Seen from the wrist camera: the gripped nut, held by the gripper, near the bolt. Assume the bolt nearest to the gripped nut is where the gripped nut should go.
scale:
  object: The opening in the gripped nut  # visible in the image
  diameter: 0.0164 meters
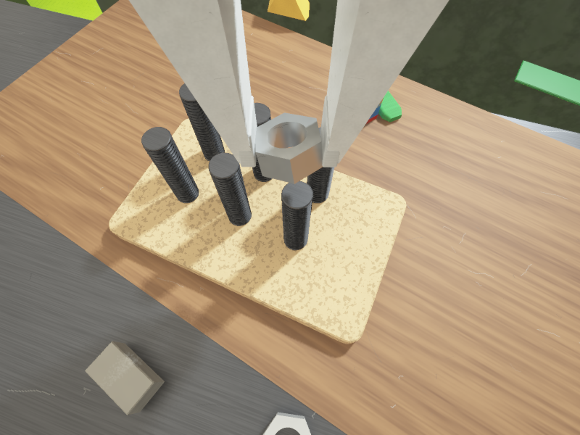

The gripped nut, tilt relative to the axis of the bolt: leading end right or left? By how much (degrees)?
8° right

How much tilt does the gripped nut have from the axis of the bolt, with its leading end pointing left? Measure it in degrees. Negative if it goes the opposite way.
-8

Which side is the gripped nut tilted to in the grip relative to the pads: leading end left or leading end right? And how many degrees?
8° right

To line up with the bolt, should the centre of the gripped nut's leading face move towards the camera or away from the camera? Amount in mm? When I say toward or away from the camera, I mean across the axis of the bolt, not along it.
4.8 mm towards

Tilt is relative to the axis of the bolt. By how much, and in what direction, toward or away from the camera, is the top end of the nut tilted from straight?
13° away from the camera

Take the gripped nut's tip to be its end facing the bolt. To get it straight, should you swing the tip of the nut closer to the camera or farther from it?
farther
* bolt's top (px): [297, 193]
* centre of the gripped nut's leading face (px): [291, 159]
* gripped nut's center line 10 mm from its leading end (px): [288, 141]
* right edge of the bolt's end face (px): [312, 194]
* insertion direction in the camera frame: [0.01, 0.43, 0.90]
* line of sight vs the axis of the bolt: 28°
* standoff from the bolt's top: 21.9 mm
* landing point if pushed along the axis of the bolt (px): [291, 185]
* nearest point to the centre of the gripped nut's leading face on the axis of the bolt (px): [298, 169]
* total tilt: 15°
